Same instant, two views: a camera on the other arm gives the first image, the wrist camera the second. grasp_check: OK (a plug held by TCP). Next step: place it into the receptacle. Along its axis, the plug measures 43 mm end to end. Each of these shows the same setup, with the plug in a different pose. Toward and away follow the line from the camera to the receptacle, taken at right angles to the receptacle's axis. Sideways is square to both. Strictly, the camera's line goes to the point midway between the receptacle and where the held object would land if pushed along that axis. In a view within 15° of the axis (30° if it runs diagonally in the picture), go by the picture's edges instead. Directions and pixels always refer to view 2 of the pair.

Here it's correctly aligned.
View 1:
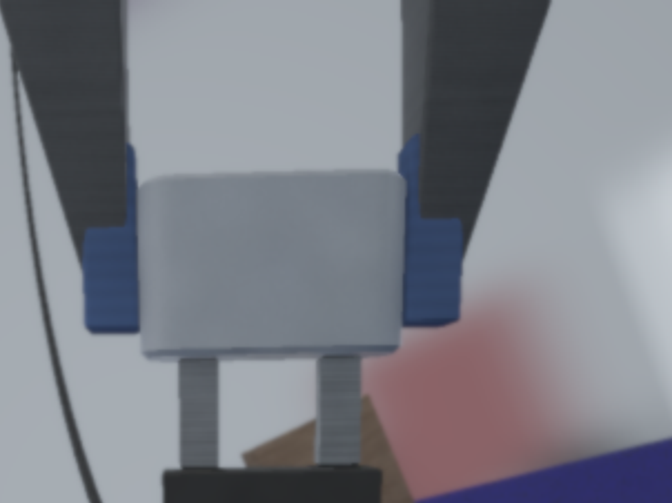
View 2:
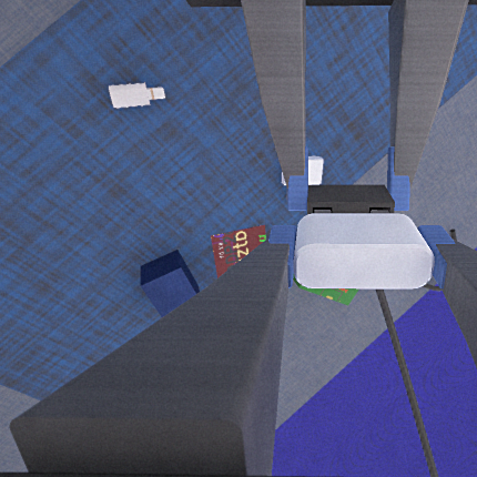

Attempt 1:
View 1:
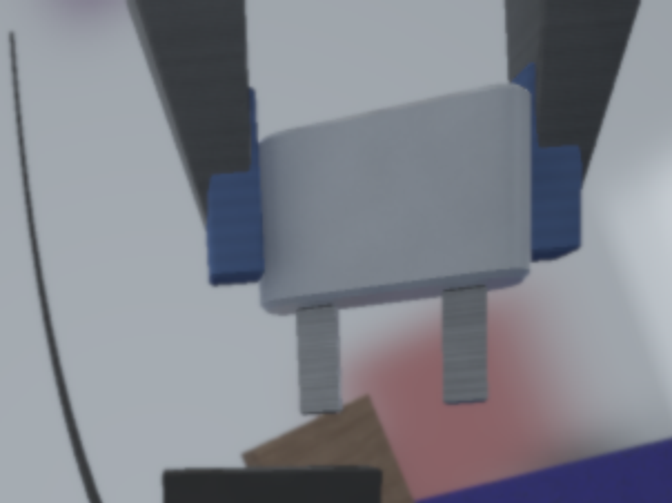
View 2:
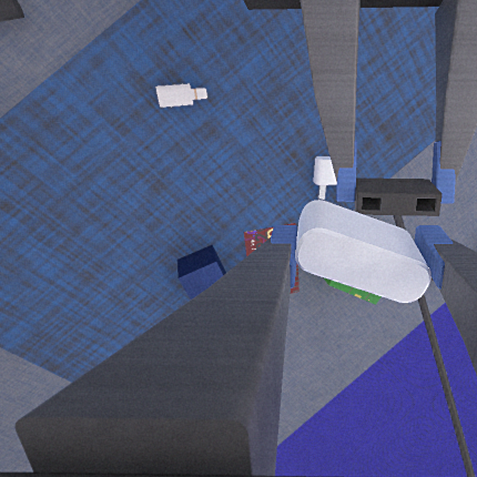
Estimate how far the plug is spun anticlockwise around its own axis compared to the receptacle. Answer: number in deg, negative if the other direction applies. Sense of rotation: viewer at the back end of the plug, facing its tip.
-20

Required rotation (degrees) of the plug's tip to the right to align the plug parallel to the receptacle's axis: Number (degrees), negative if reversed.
2

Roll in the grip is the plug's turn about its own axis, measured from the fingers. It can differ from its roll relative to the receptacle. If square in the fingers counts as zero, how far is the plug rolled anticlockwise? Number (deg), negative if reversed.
-20

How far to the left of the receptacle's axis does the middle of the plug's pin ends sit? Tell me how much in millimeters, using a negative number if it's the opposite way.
19.0

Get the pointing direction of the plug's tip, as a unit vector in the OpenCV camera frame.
[0.02, -0.38, 0.93]

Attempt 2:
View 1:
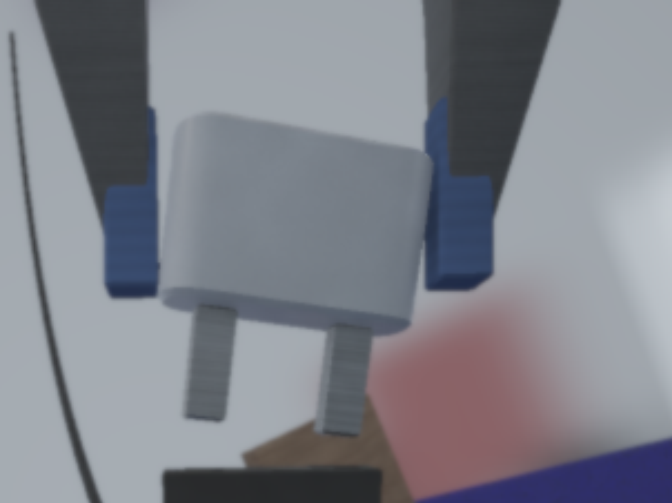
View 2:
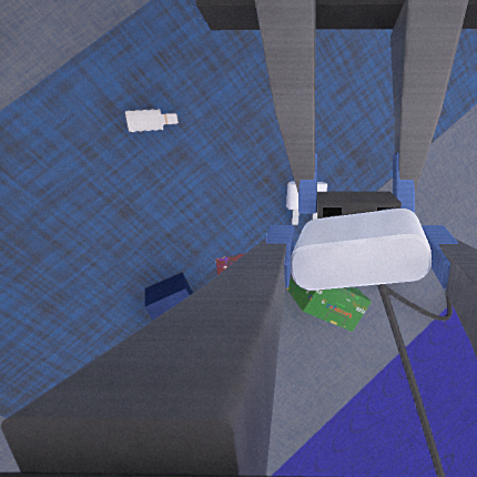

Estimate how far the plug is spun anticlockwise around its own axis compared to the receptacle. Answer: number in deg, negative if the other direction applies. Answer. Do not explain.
10

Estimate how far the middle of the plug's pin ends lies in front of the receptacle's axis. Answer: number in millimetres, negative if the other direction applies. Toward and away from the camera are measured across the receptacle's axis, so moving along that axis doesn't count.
0.5

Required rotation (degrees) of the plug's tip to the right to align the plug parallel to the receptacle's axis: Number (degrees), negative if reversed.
-8

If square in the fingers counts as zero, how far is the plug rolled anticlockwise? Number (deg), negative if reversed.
10

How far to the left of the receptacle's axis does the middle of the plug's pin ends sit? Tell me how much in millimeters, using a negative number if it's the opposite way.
0.2

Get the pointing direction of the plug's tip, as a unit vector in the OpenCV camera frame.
[0.14, -0.32, 0.94]

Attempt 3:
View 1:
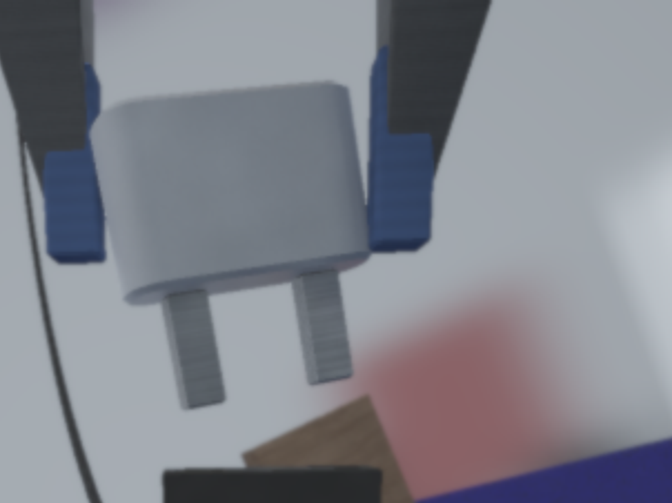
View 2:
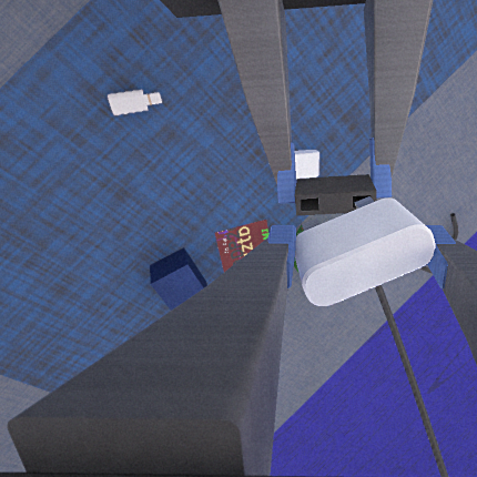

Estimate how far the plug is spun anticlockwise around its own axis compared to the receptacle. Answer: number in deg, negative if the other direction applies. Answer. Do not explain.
17

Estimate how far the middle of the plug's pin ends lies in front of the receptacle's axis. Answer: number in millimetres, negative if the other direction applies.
-0.1

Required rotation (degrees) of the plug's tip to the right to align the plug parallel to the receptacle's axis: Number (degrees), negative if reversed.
10

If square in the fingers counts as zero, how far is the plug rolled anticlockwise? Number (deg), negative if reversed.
21

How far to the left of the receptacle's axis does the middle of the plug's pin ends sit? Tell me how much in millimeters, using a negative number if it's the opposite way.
0.1

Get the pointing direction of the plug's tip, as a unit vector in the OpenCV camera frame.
[-0.16, -0.37, 0.91]
